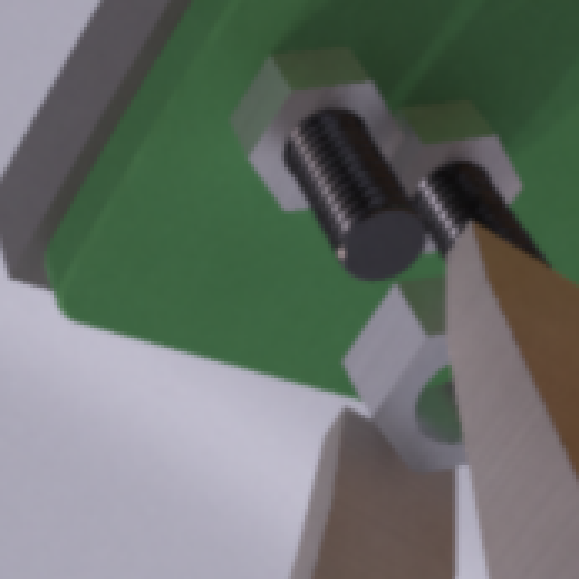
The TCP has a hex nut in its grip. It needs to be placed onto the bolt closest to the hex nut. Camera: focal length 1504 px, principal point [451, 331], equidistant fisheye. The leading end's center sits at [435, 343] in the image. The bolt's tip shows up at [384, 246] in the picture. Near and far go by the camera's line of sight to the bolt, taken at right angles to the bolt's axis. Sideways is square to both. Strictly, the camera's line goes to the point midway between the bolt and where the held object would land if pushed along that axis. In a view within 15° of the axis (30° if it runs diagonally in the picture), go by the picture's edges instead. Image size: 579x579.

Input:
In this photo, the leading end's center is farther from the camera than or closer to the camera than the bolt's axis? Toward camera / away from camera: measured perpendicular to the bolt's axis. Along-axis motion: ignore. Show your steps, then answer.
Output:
Leading end at [435, 343], bolt at [384, 246]
Gap along the axis ≈ 17.4 mm
Pushed straight on, it lands at [373, 235]
Its miss has a component of 15.2 px closer to the camera
Scale that way ≈ 7.21 px/mm
Offset = 15.2 / 7.21 = 2.1 mm
Final answer: Closer
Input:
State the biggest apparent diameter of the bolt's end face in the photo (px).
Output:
93
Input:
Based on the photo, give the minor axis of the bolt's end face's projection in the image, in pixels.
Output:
68
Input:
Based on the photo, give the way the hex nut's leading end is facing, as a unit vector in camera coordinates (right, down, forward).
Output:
[-0.36, -0.58, 0.73]
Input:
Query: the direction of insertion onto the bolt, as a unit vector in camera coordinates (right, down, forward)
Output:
[-0.37, -0.63, 0.68]
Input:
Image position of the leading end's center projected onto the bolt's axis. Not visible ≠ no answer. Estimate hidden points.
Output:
[447, 354]
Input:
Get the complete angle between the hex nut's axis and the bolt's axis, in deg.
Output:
3
